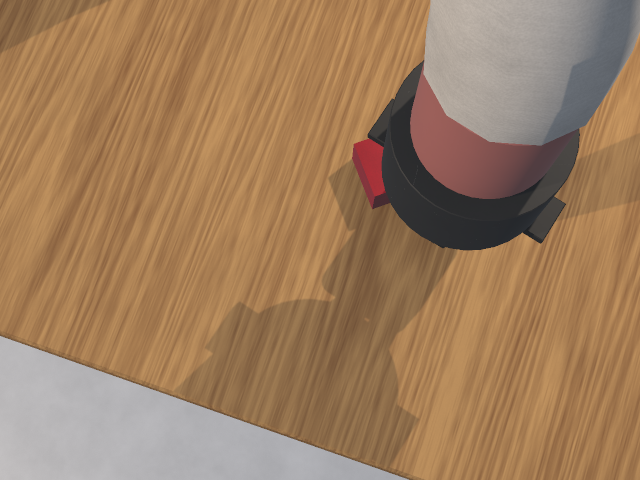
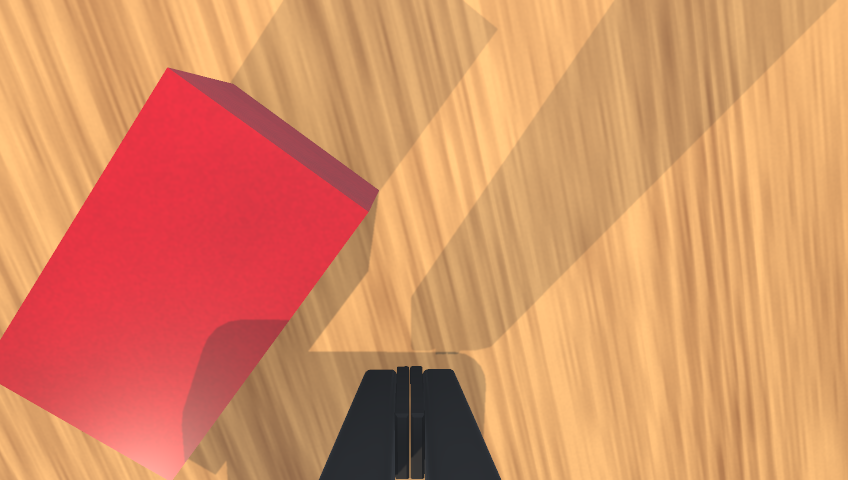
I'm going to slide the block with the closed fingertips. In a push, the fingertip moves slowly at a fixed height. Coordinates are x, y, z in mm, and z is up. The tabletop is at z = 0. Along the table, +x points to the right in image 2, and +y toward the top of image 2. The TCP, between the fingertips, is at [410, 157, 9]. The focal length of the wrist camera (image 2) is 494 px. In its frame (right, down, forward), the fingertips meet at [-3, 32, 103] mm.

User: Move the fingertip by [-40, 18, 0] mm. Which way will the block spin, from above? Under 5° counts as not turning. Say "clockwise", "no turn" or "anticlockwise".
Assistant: clockwise

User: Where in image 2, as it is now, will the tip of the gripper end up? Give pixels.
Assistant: [209, 314]

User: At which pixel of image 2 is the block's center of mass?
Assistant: [204, 270]
